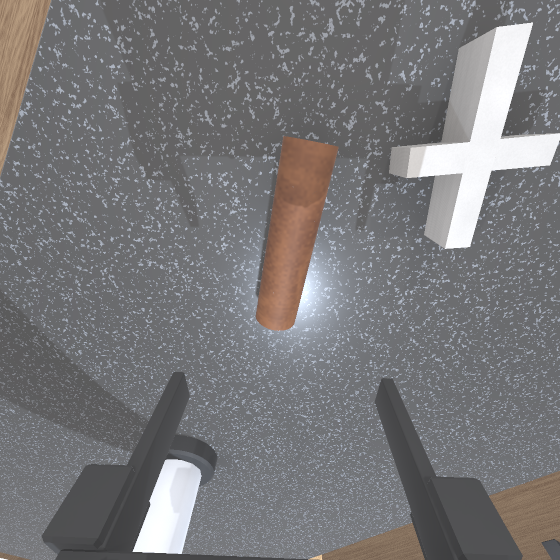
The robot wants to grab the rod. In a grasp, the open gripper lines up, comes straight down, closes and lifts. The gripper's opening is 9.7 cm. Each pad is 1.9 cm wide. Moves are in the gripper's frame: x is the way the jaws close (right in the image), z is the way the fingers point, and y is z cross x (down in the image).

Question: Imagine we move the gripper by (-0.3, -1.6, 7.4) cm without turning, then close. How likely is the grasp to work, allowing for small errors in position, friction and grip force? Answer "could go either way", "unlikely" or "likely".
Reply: could go either way

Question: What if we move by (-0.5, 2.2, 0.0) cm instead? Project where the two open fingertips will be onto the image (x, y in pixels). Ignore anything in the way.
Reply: (185, 411) and (360, 417)

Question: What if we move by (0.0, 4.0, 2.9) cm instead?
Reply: (210, 389) and (352, 394)
